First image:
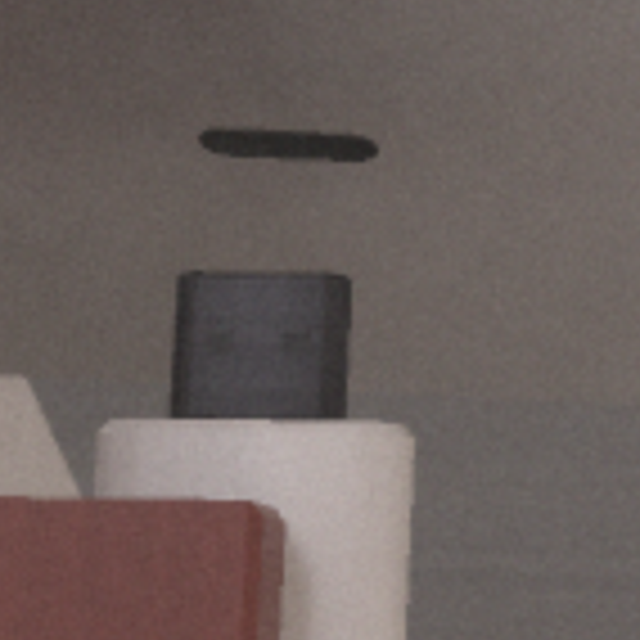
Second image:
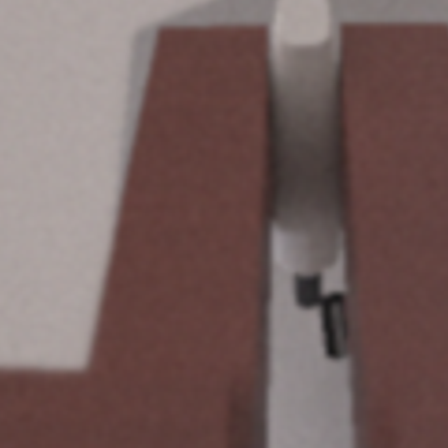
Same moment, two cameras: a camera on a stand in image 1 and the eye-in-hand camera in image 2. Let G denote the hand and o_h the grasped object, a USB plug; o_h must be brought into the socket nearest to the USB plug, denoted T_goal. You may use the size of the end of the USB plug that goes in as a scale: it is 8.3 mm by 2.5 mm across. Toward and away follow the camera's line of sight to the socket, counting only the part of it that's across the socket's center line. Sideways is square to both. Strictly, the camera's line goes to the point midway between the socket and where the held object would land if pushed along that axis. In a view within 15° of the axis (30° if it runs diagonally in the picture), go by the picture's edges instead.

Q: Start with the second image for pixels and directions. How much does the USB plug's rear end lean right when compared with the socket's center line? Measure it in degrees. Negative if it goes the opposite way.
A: 22
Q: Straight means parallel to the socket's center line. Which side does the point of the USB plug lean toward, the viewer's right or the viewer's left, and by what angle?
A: The viewer's left, 22°
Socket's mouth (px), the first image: (288, 144)
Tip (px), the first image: (265, 274)
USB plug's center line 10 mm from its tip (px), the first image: (253, 487)
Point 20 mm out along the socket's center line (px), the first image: (219, 528)
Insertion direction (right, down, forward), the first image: [0.05, -0.82, 0.57]
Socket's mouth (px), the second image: (335, 324)
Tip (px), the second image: (308, 278)
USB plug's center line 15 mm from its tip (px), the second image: (305, 143)
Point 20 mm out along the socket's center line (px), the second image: (247, 178)
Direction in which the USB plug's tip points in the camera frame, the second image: [0.01, 0.82, 0.57]
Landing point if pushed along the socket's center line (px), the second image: (336, 324)
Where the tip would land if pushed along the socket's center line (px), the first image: (288, 145)
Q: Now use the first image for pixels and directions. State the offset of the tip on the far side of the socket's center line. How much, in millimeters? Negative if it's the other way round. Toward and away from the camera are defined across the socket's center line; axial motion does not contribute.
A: 0
